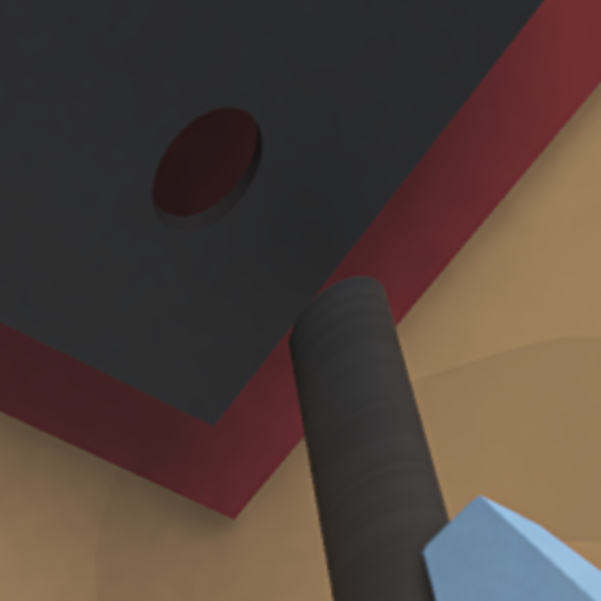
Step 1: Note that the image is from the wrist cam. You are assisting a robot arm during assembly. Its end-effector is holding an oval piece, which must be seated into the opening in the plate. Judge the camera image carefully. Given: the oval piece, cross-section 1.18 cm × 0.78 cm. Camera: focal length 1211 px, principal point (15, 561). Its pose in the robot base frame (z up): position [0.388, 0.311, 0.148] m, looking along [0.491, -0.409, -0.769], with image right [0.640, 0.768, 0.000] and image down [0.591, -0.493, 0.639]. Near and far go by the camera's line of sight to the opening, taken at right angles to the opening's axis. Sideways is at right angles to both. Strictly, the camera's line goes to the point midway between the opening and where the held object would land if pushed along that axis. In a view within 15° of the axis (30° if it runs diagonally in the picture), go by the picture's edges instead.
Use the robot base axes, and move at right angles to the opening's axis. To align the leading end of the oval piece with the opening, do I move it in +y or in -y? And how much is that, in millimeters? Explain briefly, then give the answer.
Move right ≈ -6.7 mm, along [0.24, 0.97, 0.00]
Move away from the camera ≈ -17.1 mm, along [0.97, -0.24, 0.00]
y: -6.7 × 0.97 + -17.1 × -0.24 = -2.4 mm
Final answer: -y, 2.4 mm
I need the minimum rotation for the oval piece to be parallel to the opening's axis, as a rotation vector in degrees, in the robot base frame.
[-6, -3, 0]
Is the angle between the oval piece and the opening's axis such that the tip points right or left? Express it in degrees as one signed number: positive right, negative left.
6
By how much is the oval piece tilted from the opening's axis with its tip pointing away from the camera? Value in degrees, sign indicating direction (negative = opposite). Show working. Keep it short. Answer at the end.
Tip at (336, 322)
30 mm back along its center line: (383, 530)
If it were straight, that would be at (411, 500)
The difference has a component of 20.1 px away from the camera
At about 9.13 px/mm, that's 20.1 / 9.13 = 2.2 mm
Its back end leans asin(2.2 / 30) = 4° that way, so its tip points towards the camera
Final answer: -4
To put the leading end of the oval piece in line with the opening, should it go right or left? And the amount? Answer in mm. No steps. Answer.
Left, 6.7 mm
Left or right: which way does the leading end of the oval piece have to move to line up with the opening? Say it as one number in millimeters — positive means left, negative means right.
6.7
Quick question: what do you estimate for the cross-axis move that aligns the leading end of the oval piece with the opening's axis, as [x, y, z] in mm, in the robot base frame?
[-18.2, -2.3, 0.0]
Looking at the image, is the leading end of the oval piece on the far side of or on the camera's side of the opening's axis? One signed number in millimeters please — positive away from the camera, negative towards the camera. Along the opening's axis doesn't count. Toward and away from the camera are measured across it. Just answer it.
17.1
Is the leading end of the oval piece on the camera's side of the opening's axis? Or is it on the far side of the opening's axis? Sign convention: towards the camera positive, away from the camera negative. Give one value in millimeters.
-17.1
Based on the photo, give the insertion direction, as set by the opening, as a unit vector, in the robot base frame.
[0.00, 0.00, -1.00]
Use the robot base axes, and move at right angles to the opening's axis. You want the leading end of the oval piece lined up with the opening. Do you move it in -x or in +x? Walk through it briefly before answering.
Move right ≈ -6.7 mm, along [0.24, 0.97, 0.00]
Move away from the camera ≈ -17.1 mm, along [0.97, -0.24, 0.00]
x: -6.7 × 0.24 + -17.1 × 0.97 = -18.2 mm
Final answer: -x
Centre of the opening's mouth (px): (206, 171)
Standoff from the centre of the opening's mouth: 8.0 mm
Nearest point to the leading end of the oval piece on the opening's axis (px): (216, 204)
